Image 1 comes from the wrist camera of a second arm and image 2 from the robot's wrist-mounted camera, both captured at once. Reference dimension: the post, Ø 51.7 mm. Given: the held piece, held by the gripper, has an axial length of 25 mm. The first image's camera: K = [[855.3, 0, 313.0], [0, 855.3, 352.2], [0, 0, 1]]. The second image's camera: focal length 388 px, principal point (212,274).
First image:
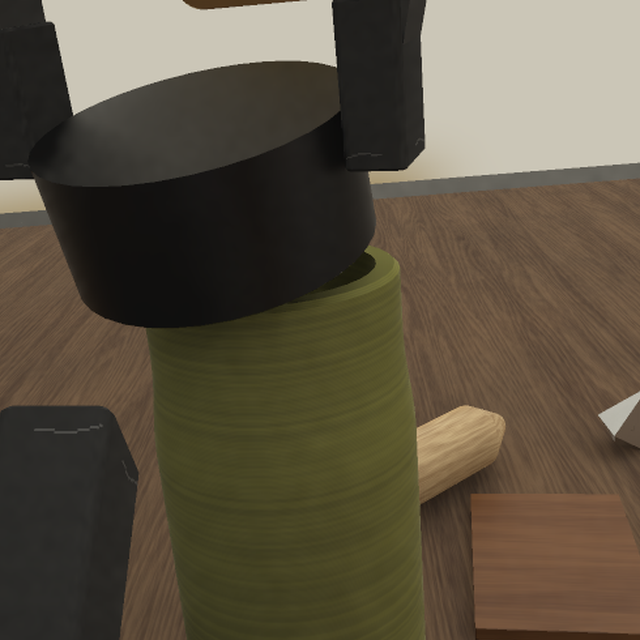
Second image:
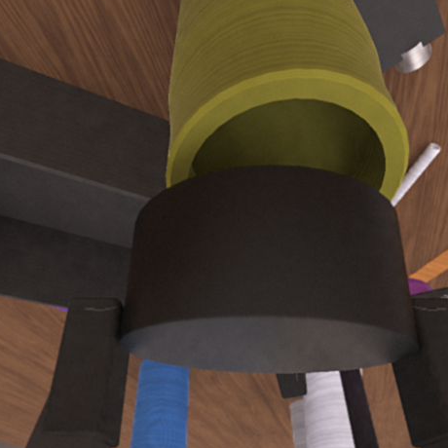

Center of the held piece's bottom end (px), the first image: (226,245)
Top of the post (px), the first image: (269,269)
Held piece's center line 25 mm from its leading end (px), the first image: (191,117)
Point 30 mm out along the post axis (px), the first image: (253,114)
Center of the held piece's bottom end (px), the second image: (261,242)
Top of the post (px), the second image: (283,190)
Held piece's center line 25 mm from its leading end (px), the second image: (262,352)
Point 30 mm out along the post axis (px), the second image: (300,307)
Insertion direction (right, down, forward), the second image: [0.01, -0.81, 0.59]
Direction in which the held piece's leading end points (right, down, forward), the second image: [0.04, -0.93, 0.37]
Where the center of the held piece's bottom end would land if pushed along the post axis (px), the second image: (259,219)
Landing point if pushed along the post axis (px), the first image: (231,282)
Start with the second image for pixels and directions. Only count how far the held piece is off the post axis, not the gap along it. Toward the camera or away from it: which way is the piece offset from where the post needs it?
Away
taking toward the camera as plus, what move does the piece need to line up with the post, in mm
+8.1 mm
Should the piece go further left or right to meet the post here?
right
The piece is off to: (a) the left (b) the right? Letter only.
a
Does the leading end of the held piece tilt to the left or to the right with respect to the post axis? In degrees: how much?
Right, 5 degrees
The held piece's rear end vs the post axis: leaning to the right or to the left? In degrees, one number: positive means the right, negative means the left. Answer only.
-5
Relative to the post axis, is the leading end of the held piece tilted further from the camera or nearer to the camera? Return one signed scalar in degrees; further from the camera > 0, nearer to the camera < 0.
-14
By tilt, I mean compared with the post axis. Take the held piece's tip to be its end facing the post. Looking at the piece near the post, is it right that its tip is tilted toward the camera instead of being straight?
Yes
